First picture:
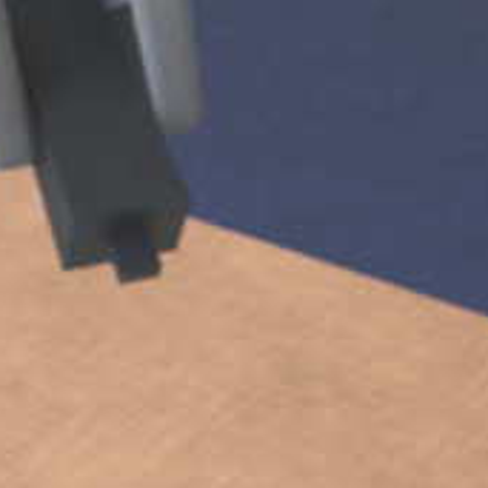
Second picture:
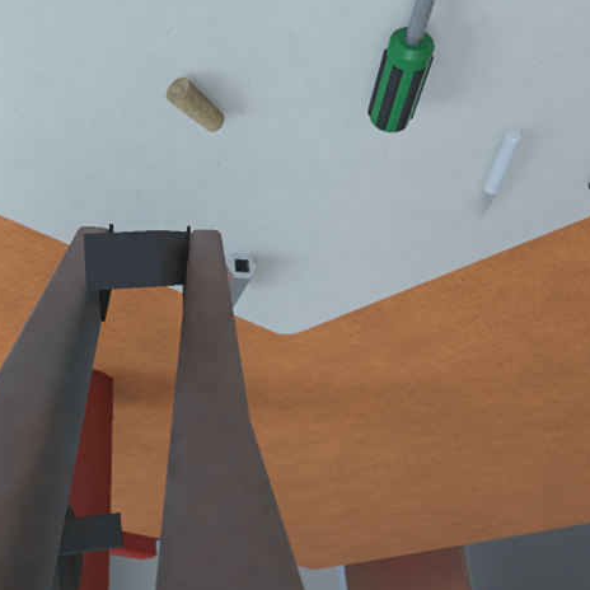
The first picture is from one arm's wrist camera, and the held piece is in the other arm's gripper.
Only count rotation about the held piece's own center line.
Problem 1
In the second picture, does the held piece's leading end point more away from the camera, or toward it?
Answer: away
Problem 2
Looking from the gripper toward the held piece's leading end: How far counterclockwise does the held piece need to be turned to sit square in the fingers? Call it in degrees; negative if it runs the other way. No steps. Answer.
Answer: -4.6
